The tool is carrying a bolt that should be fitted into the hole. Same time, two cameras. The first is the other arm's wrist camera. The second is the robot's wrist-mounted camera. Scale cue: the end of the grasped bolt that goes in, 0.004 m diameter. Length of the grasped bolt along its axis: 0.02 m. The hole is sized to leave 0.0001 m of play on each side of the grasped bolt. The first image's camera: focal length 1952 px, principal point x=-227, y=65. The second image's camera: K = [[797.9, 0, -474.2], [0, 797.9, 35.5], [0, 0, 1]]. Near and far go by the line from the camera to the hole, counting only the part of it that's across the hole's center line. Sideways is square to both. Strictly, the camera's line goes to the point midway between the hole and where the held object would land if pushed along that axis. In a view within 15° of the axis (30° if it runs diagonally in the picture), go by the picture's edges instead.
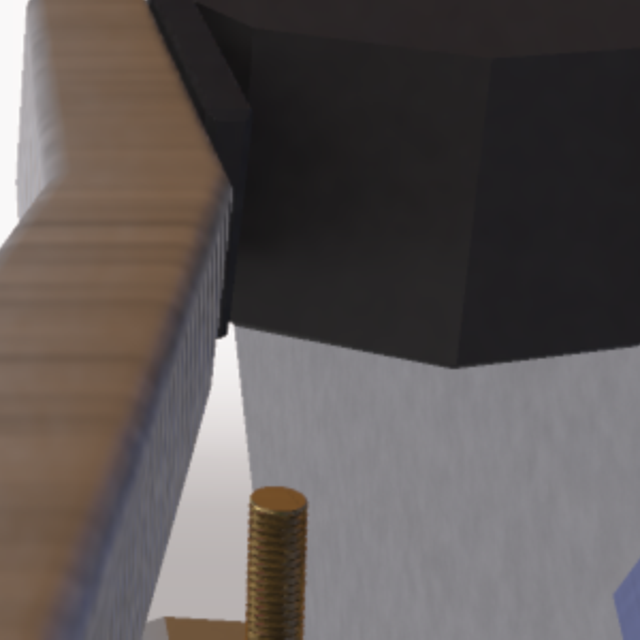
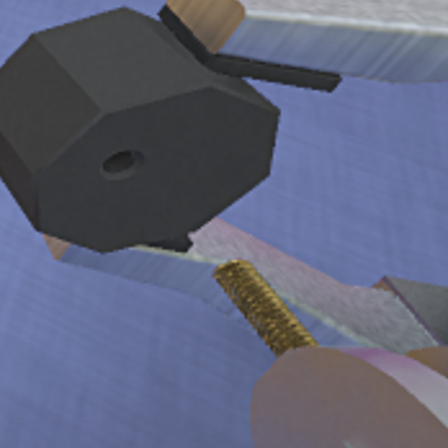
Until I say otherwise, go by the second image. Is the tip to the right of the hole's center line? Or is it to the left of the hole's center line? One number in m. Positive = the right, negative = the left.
0.0015

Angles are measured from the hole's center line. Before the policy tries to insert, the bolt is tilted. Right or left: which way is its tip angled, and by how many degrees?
Right, 2 degrees

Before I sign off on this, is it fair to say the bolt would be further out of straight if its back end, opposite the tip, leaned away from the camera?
Yes

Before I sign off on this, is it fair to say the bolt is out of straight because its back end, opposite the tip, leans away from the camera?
Yes

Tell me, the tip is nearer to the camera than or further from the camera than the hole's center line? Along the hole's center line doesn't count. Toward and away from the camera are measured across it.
Nearer

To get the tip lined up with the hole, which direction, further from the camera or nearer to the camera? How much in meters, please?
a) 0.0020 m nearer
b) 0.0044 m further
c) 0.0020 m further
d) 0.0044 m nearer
c

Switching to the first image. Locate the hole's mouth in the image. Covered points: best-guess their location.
x=342, y=236

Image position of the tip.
x=278, y=498

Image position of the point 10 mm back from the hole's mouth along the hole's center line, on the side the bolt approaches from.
x=328, y=379

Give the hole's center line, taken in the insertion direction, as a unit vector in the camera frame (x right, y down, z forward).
[0.02, -0.97, -0.26]

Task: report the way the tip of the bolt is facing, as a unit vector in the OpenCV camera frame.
[-0.04, -0.97, -0.25]

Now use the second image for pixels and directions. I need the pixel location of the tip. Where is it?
x=230, y=269

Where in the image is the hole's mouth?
x=122, y=165

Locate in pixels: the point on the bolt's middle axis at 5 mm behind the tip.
x=262, y=308

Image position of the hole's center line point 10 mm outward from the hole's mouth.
x=171, y=222

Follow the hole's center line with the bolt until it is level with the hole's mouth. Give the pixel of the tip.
x=127, y=152

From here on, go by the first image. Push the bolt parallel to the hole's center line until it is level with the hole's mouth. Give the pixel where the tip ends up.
x=303, y=232
